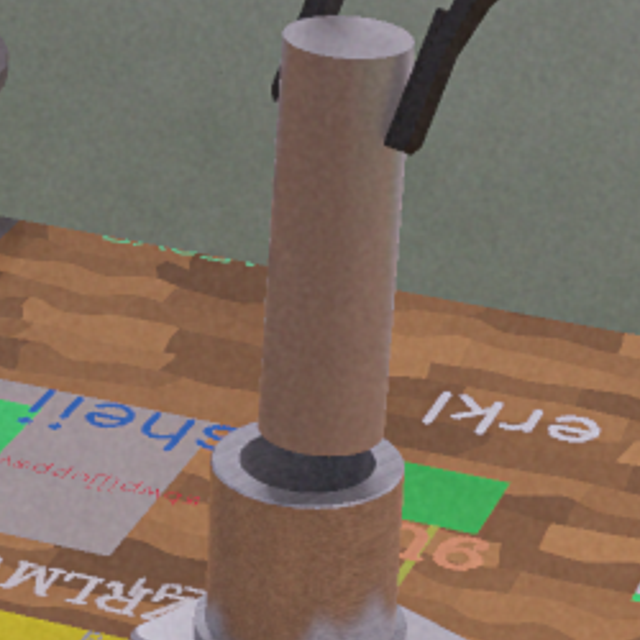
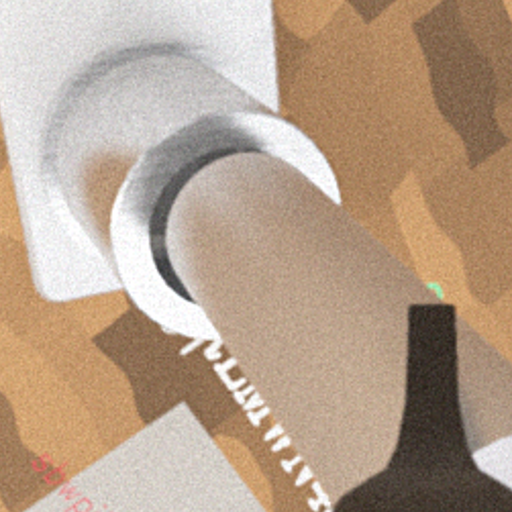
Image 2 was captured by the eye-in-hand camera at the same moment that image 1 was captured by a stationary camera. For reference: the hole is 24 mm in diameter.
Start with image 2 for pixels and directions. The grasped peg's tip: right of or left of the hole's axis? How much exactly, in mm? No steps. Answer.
left, 0.3 mm
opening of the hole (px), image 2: (233, 231)
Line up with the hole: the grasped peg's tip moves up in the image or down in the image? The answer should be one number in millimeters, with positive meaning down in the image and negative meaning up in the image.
+2.5
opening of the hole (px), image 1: (307, 460)
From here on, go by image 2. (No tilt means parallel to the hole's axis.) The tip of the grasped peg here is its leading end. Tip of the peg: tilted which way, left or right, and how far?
3° to the right
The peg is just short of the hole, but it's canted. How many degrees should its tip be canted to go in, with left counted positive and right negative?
+3°
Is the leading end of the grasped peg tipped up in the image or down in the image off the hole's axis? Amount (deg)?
up, 1°
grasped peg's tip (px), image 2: (247, 232)
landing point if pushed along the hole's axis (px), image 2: (229, 214)
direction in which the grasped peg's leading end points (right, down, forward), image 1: [-0.04, 0.94, 0.34]
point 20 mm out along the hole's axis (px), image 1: (312, 357)
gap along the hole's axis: 7.0 mm
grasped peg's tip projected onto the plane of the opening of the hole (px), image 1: (319, 464)
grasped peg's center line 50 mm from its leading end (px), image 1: (339, 160)
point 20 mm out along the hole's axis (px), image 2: (287, 285)
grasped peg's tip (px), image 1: (320, 428)
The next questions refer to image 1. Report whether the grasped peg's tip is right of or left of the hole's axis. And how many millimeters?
right, 2.0 mm
